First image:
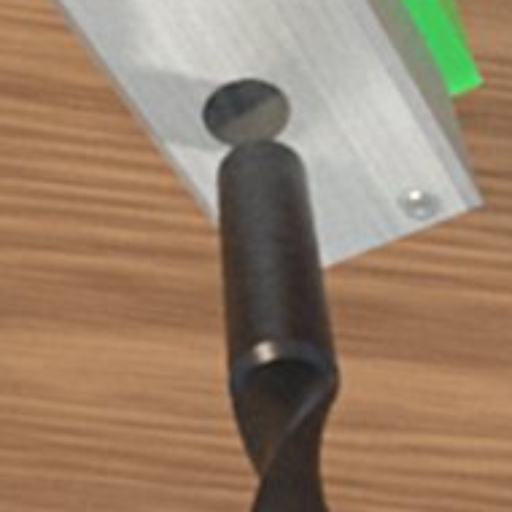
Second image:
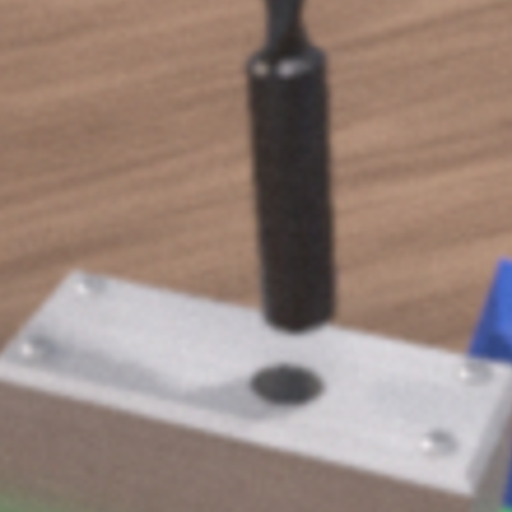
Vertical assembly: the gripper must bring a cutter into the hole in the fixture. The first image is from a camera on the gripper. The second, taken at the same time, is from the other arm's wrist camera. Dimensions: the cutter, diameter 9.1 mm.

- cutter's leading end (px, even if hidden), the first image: [260, 173]
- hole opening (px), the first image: [246, 113]
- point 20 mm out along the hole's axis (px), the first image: [262, 247]
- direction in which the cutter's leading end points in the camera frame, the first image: [0.03, -0.48, 0.88]
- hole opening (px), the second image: [287, 384]
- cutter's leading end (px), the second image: [299, 320]
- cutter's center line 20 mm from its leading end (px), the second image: [291, 162]
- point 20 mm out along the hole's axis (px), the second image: [299, 240]
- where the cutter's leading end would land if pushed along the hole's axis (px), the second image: [294, 383]
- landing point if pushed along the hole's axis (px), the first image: [253, 116]

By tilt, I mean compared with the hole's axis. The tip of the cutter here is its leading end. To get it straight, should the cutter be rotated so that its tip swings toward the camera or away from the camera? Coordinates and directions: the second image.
Away from the camera

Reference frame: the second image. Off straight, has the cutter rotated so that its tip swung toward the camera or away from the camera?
Toward the camera

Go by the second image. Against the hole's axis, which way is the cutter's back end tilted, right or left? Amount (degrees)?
7° left

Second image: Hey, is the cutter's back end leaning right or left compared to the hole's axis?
left

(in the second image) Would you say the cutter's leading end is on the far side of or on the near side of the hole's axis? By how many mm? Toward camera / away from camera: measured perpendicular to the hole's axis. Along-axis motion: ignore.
0.3 mm to the far side

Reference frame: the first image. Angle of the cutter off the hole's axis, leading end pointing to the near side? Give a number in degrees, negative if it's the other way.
-9
